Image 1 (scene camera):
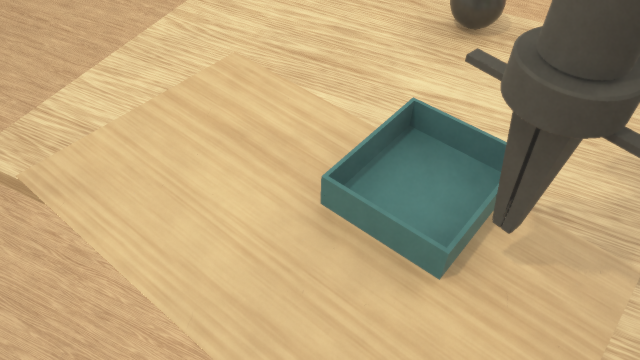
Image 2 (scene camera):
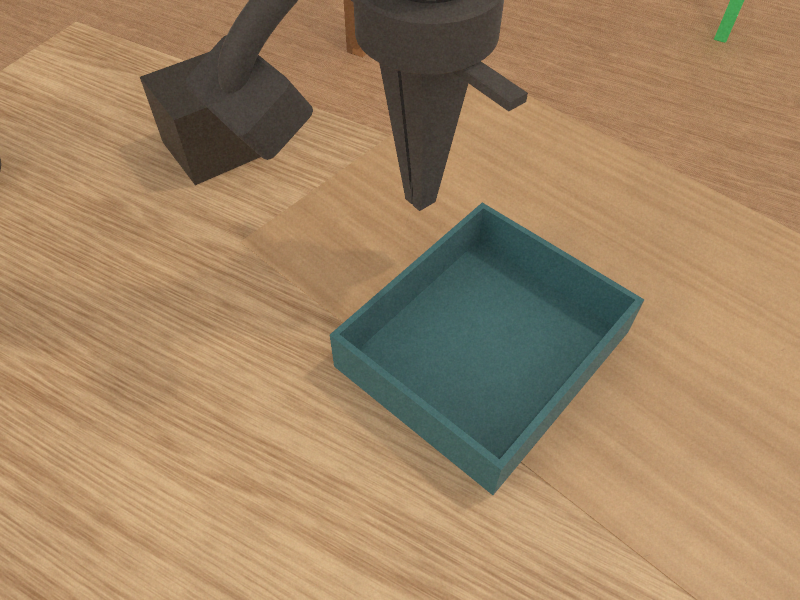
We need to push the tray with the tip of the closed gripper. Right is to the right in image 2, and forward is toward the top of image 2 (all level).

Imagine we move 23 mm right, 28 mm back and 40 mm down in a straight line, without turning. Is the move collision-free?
No.
